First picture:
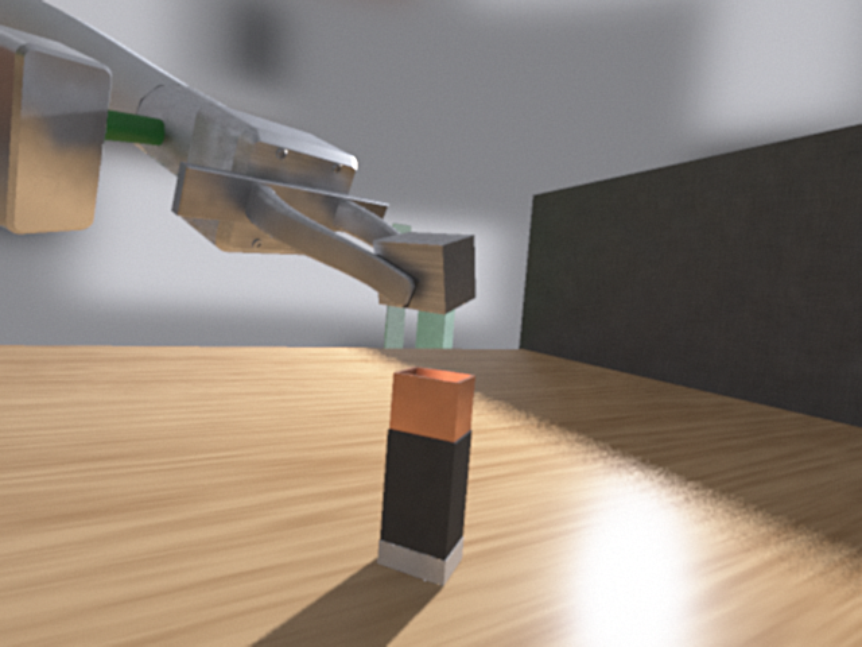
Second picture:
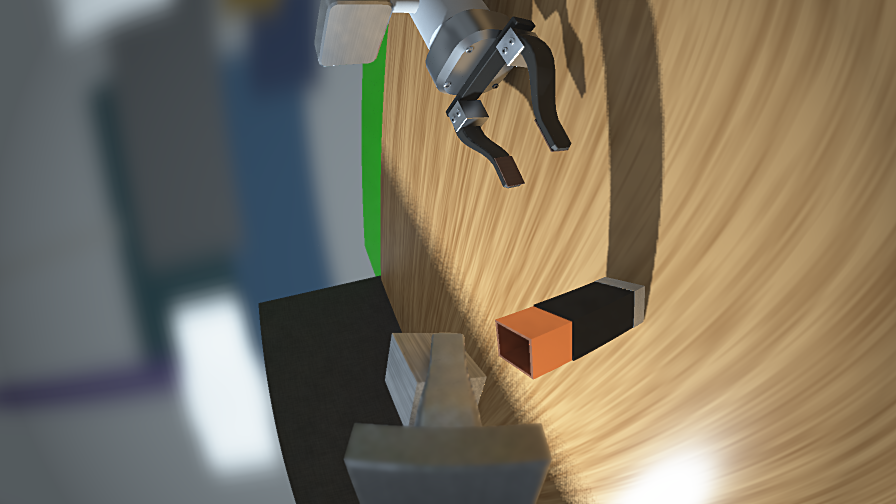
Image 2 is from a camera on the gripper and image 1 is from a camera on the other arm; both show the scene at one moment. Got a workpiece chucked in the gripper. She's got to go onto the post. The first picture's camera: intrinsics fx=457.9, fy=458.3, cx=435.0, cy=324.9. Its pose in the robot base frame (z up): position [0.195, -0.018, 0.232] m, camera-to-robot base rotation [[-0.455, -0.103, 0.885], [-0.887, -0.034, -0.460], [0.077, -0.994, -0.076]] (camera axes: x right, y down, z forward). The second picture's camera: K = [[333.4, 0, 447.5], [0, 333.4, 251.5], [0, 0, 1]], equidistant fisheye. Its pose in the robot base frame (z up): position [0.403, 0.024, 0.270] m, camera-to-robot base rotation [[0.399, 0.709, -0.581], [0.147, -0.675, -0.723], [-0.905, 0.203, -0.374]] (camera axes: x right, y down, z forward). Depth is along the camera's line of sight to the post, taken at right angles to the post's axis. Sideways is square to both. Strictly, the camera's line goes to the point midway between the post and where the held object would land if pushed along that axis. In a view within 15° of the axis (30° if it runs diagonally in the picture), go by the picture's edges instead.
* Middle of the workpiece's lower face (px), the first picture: [427, 301]
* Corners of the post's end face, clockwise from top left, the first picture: [393, 372], [414, 366], [475, 375], [459, 382]
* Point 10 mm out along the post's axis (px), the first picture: [437, 350]
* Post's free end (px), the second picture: [513, 348]
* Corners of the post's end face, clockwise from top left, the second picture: [495, 319], [531, 339], [533, 379], [498, 355]
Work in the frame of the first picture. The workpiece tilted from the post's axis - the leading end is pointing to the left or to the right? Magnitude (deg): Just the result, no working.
7.2° right
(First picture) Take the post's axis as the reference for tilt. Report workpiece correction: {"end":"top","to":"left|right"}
{"end":"top","to":"right"}
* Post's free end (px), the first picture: [435, 374]
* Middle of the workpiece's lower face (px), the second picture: [461, 377]
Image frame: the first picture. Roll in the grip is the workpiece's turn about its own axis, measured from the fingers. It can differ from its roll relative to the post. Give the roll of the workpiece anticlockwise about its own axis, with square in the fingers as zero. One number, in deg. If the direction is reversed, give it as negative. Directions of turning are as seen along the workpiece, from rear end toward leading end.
0.0
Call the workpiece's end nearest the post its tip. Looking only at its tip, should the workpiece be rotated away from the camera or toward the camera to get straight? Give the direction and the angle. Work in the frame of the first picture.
Toward the camera, 15.4°
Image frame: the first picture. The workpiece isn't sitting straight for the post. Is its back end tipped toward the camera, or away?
Toward
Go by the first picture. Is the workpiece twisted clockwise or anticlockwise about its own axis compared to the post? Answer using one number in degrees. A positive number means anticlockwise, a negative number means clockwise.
-10.2
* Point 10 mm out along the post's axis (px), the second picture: [494, 355]
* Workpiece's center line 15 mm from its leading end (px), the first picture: [425, 266]
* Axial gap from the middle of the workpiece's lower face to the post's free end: 29.8 mm
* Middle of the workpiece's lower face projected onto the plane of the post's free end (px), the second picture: [521, 353]
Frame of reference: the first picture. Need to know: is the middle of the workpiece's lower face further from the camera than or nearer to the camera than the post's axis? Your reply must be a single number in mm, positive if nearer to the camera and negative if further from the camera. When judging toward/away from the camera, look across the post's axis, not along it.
-2.6
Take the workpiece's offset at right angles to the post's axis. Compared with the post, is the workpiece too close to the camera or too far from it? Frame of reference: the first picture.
Too far
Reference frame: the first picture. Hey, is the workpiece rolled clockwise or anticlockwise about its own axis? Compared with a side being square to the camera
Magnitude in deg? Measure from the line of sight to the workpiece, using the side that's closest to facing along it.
35.4° clockwise
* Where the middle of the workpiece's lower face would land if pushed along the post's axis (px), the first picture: [422, 371]
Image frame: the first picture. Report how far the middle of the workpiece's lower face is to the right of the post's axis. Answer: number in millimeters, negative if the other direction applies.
-5.4
